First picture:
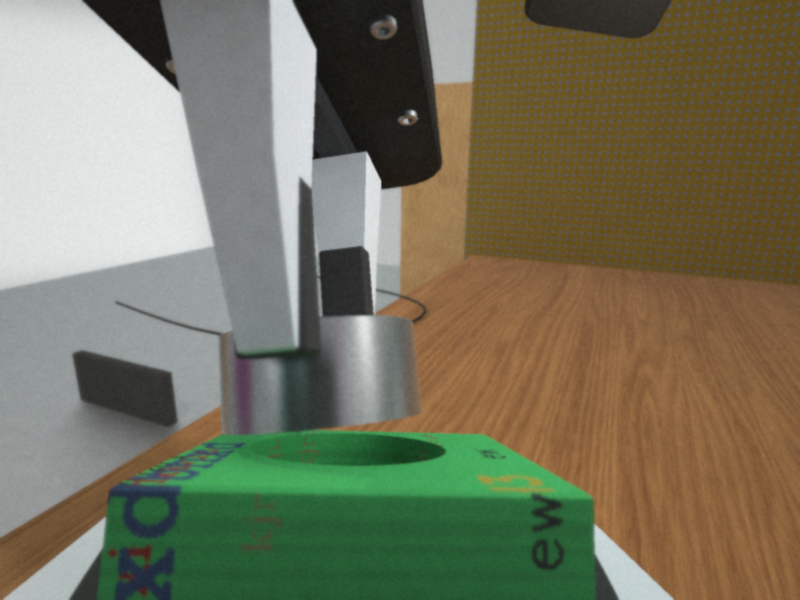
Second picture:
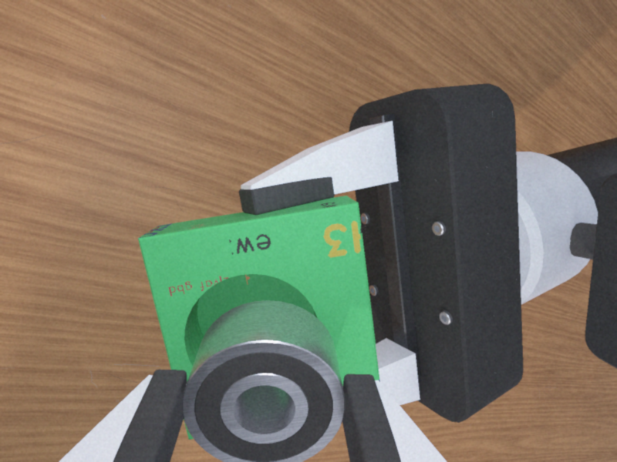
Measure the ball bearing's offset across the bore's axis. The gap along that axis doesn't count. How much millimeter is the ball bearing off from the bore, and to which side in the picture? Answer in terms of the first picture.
5.4 mm to the left
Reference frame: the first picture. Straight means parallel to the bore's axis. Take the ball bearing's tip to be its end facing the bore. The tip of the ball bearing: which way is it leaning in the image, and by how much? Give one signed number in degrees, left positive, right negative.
-7°
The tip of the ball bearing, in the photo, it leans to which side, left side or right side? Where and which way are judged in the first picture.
right
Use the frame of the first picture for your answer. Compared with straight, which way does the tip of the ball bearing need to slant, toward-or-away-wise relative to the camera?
Away from the camera
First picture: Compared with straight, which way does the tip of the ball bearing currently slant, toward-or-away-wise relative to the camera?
Toward the camera
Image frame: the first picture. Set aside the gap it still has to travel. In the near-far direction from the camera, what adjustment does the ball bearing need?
Move it farther from the camera.
